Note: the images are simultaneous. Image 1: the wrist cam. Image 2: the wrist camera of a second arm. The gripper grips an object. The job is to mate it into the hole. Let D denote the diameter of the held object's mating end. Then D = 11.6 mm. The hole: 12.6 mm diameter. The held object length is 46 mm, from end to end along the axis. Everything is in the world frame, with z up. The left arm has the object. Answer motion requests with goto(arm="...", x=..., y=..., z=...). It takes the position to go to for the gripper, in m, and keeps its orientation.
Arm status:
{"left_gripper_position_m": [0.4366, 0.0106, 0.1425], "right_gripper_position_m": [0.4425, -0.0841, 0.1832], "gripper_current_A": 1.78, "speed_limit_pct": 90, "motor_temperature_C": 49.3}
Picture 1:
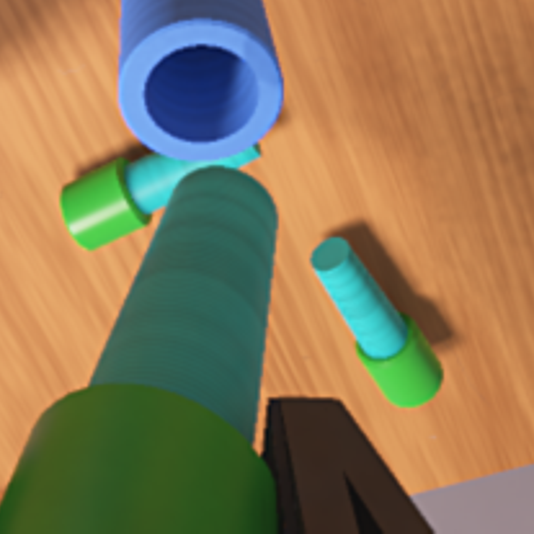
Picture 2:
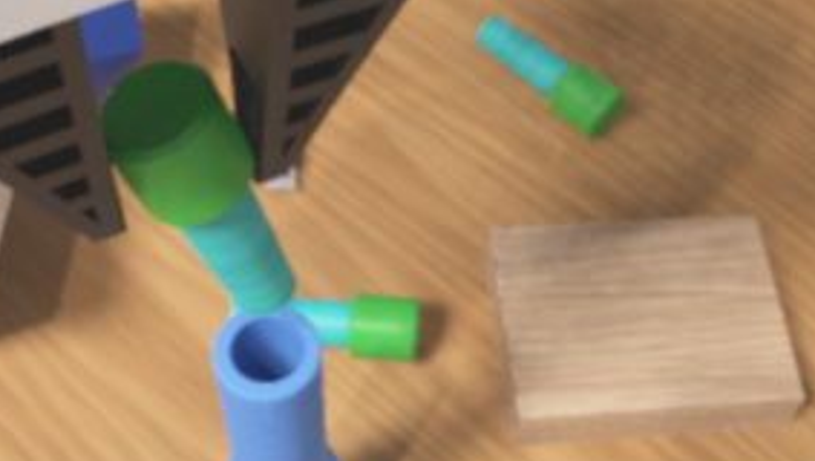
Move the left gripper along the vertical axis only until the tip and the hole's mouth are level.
goto(arm="left", x=0.4366, y=0.0106, z=0.1234)
